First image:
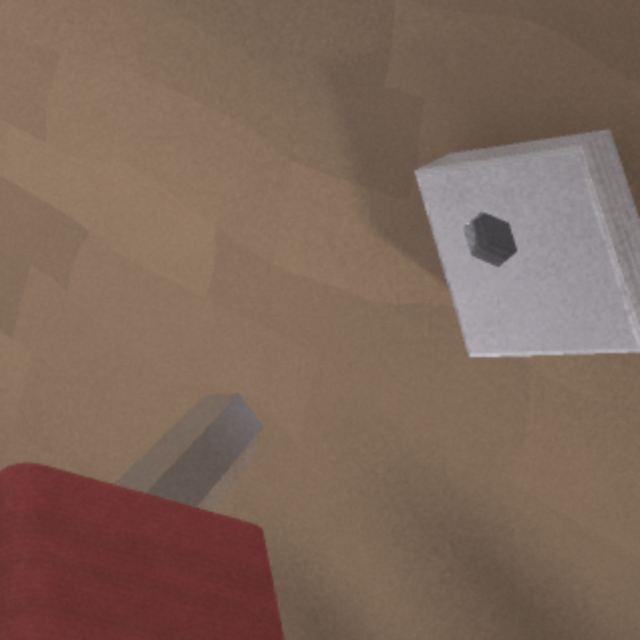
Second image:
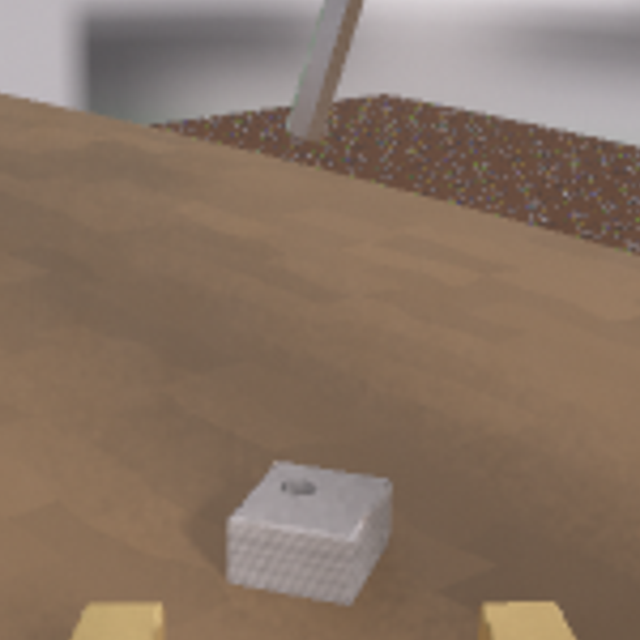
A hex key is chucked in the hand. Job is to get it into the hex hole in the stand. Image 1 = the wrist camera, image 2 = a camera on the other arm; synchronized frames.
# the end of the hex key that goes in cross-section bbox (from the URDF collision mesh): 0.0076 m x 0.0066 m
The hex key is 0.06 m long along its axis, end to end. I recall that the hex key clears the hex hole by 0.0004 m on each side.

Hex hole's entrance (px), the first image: (489, 239)
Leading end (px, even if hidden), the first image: (229, 425)
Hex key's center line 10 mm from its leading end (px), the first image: (198, 460)
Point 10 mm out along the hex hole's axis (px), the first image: (464, 255)
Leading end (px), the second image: (302, 135)
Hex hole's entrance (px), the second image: (299, 487)
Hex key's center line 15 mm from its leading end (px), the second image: (324, 62)
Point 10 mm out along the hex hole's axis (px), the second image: (299, 444)
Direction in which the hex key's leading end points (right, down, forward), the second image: [-0.28, 0.85, 0.45]
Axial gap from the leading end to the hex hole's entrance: 75 mm
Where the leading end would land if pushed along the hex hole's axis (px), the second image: (296, 490)
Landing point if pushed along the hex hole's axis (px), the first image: (492, 247)
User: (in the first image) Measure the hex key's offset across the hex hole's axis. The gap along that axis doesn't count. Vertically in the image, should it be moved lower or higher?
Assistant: Higher
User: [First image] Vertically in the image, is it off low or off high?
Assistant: Low
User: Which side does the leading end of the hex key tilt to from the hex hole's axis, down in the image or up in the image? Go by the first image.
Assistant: Down
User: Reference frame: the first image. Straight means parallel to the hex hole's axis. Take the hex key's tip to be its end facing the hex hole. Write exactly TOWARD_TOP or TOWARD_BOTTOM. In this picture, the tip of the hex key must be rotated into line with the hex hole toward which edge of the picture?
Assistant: TOWARD_TOP
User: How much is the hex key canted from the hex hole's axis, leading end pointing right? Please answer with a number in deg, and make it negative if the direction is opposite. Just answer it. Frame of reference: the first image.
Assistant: -14.7
